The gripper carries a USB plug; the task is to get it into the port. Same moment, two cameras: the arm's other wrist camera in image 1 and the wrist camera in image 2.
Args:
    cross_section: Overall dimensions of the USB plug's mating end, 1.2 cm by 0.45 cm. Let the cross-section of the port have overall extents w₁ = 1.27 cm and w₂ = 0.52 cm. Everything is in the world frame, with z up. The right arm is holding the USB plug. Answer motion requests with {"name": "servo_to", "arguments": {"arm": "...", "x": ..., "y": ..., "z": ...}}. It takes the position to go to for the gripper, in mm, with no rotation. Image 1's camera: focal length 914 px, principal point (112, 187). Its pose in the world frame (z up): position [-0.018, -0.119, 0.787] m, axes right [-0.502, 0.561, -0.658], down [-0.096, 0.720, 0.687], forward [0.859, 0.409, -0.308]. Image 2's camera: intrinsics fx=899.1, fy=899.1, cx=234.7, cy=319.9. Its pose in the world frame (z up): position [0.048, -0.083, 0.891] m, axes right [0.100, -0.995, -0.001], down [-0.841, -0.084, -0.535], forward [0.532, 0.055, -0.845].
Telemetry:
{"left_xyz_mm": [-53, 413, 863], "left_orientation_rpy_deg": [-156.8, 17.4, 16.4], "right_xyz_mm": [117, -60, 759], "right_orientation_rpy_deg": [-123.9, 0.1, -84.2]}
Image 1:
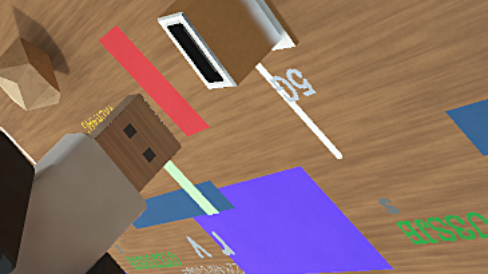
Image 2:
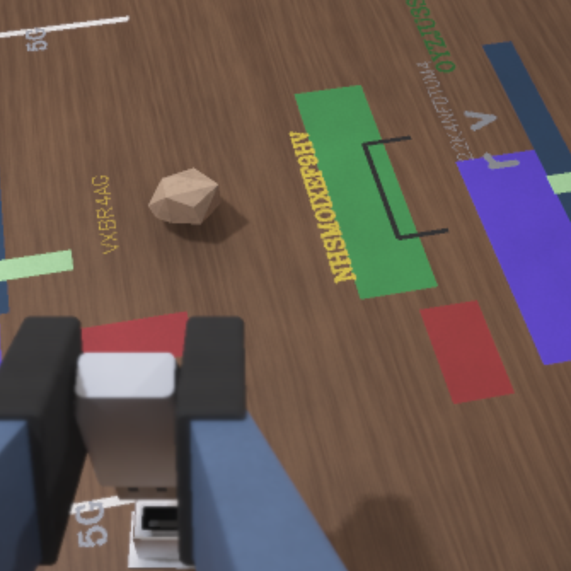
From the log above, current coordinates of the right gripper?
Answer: [117, -60, 759]
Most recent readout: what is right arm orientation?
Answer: [-123.9, 0.1, -84.2]
